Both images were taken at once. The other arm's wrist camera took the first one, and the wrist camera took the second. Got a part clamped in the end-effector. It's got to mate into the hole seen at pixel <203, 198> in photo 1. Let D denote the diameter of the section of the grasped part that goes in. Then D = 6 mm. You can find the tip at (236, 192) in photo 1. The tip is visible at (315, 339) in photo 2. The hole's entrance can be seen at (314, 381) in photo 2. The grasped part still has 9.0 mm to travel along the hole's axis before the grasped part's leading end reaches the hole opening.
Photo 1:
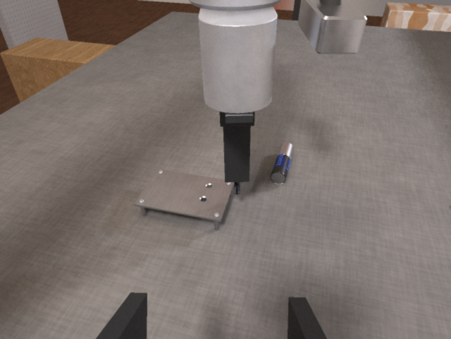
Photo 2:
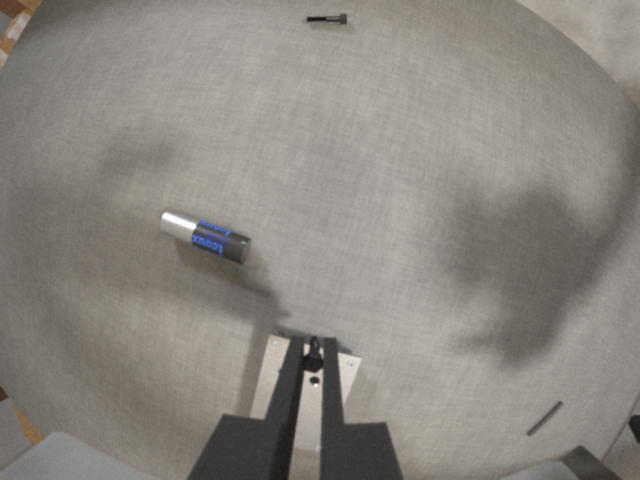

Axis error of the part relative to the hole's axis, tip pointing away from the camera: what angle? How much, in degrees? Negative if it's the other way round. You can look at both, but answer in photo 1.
0

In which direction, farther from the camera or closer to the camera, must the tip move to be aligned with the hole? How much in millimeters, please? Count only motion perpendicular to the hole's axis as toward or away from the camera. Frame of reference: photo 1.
Farther, 0.9 mm

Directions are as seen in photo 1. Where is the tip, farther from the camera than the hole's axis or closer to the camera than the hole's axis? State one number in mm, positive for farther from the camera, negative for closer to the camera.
-0.9
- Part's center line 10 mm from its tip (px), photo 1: (237, 185)
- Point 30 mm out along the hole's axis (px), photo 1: (202, 176)
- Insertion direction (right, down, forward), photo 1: [0.00, 0.79, 0.62]
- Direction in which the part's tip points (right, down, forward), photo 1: [0.00, 0.79, 0.62]
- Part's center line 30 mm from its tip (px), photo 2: (313, 361)
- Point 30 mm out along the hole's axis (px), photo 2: (312, 406)
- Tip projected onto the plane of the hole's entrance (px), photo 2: (315, 334)
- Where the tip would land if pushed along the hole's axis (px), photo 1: (236, 199)
